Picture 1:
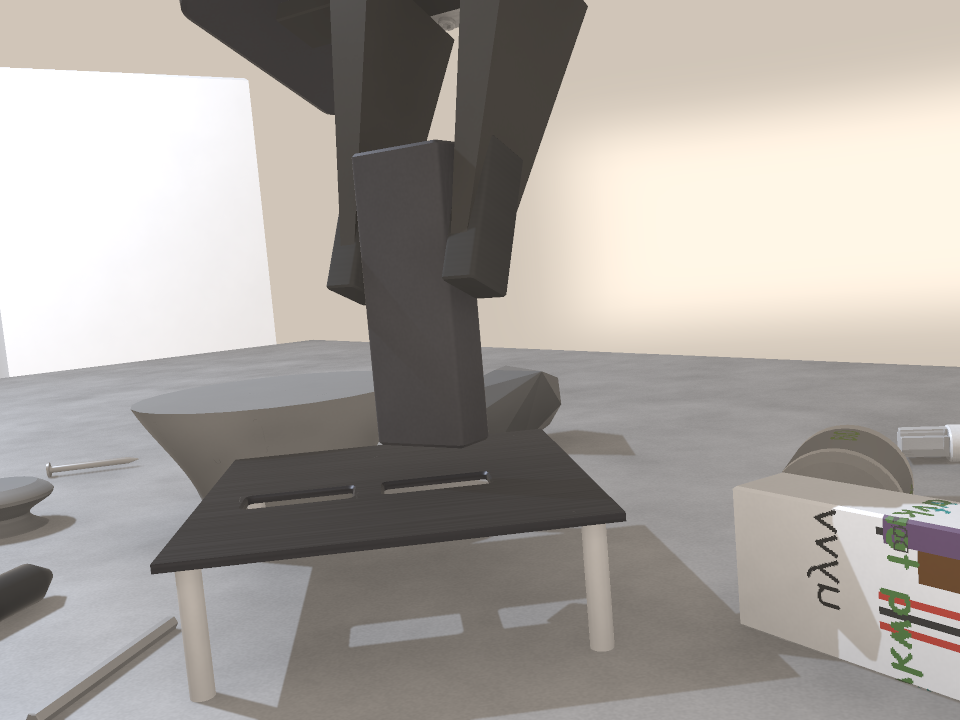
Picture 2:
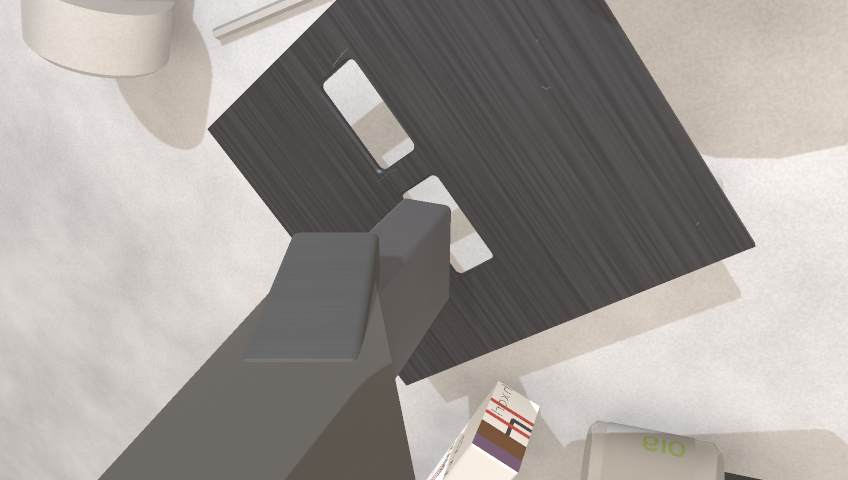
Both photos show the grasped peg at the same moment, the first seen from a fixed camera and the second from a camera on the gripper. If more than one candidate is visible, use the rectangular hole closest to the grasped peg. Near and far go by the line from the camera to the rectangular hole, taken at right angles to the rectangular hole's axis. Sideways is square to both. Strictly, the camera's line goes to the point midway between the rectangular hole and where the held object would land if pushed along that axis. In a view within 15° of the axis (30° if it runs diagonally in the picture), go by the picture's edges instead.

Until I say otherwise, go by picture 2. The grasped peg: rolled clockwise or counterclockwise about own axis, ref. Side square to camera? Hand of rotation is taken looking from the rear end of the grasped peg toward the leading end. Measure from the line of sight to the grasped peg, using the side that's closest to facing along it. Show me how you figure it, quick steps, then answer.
Across its leading end, its midline runs from [406, 245] to [447, 253]
Square to the camera, that would run from [409, 235] to [444, 263]
So it's rolled about 33° counterclockwise
Final answer: Counterclockwise
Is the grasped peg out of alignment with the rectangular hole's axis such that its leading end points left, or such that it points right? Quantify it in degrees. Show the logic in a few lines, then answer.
Leading end at [427, 249]
20 mm back along its center line: [391, 293]
If it were straight, that would be at [391, 293]
The difference has a component of 0.0 px right
At about 4.86 px/mm, that's 0.0 / 4.86 = 0.0 mm
Its rear end leans asin(0.0 / 20) = 0° that way
Final answer: 0 degrees
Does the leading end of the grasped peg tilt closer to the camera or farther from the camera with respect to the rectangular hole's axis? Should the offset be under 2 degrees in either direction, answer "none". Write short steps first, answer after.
If it were straight, the grasped peg would be seen about 36° from end-on
It's seen about 36° from end-on
Its rear end leans 36 - 36 = 0°
Final answer: none
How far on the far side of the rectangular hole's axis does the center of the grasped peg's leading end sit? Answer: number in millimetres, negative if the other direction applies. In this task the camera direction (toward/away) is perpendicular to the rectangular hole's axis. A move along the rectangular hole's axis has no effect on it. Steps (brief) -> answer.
Picture 2: leading end at [427, 249], rectangular hole at [445, 228]
Picture 1: leading end at [433, 442], rectangular hole at [436, 482]
Let g be the gap along the axis, d the offset away from picture 2's camera, and s the offset to the right in picture 2
s ≈ -0.2 mm
In picture 2 it looks 6.6 mm out along the axis: 0.54 g + 0.84 d = 6.6
In picture 1 it looks 9.5 mm out along the axis: 0.97 g - 0.21 d + 0.08 s = 9.5
Solving: g = 10.1 mm, d = 1.4 mm
Final answer: +1.4
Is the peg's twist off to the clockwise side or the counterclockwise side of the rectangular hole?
clockwise
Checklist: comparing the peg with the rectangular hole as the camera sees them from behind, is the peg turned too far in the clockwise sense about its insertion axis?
Yes
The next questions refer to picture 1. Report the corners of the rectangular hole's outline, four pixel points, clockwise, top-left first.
[383, 482], [486, 471], [491, 482], [383, 494]
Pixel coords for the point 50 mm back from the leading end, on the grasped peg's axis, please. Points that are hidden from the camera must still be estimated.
[414, 230]
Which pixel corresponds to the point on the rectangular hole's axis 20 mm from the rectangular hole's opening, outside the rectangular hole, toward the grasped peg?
[428, 400]
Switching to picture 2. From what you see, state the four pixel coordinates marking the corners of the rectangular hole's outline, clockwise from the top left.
[397, 197], [434, 174], [494, 259], [456, 278]
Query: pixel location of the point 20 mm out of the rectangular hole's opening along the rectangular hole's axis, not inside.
[414, 266]
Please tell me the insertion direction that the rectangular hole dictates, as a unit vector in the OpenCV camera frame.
[0.37, -0.44, 0.82]
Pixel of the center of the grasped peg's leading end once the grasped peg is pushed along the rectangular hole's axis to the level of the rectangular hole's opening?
[442, 230]
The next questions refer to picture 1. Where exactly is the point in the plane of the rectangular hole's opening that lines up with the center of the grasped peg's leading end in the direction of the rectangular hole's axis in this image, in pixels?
[437, 483]
